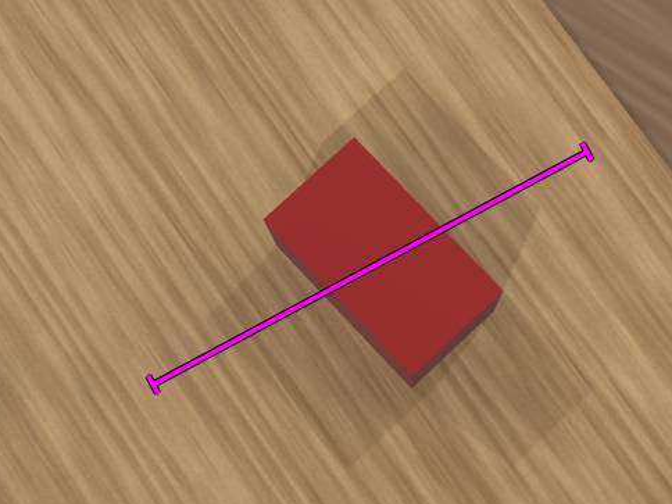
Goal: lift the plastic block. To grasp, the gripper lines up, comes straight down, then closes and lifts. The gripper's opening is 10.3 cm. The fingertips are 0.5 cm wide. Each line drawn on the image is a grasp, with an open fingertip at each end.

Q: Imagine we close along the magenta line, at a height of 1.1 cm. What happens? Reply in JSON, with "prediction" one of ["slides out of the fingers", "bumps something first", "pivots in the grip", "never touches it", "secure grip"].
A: {"prediction": "secure grip"}
